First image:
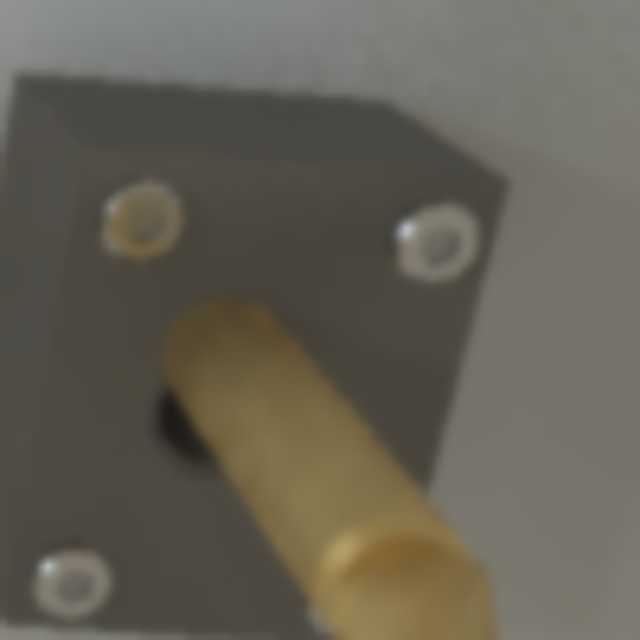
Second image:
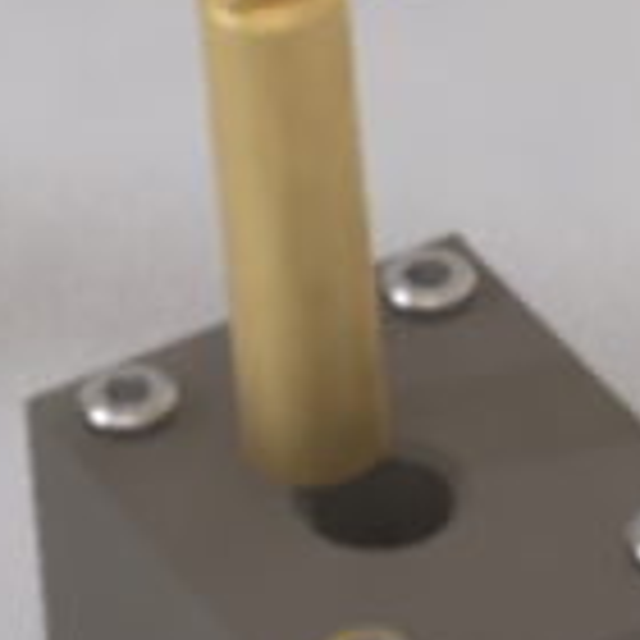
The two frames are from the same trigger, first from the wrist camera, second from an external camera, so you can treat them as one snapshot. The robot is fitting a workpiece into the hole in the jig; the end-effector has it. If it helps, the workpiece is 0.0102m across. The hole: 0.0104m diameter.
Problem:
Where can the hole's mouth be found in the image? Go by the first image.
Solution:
[222, 416]
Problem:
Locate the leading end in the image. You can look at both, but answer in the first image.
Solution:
[220, 349]
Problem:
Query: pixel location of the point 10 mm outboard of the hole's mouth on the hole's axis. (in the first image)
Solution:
[261, 465]
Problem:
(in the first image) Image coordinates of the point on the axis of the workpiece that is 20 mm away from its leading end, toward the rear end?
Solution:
[293, 448]
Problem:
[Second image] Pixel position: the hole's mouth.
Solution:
[380, 493]
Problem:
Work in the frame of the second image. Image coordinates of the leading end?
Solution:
[317, 449]
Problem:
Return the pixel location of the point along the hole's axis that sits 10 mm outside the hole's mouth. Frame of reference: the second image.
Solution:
[375, 381]
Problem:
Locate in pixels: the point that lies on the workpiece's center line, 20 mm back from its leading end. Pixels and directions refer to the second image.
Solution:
[295, 228]
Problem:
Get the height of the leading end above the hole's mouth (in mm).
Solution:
0 mm
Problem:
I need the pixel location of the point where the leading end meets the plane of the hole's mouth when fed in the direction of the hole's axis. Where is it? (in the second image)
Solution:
[317, 453]
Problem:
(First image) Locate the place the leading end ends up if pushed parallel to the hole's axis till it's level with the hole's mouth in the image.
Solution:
[218, 348]
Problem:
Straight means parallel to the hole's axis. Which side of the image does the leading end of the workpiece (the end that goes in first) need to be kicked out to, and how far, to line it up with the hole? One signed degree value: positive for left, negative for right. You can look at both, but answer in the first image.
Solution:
2°
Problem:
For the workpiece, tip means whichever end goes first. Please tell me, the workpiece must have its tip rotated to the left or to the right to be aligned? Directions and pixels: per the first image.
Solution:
To the left.
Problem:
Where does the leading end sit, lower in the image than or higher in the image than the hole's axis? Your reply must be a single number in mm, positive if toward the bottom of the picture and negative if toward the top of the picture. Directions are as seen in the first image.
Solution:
-6
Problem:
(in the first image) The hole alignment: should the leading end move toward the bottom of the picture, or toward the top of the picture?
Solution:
Down
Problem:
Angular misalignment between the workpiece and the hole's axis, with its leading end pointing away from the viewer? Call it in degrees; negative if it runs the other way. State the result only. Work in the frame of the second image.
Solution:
+1
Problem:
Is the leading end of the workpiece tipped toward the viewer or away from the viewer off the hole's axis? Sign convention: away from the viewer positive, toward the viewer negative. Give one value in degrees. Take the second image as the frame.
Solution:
+1
